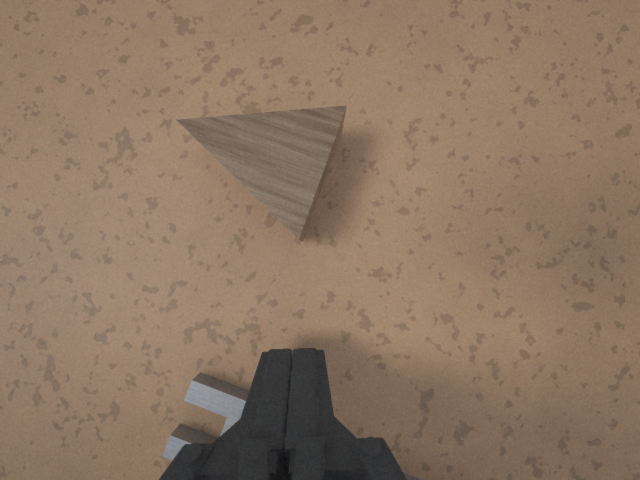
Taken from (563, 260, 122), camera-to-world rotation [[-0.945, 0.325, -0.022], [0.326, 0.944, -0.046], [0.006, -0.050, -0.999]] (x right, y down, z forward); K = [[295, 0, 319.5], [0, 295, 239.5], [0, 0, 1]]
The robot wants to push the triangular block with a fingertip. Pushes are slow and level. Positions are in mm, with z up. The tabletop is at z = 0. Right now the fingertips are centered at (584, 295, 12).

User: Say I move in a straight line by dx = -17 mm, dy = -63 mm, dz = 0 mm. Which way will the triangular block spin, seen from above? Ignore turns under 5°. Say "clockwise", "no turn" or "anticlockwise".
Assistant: anticlockwise
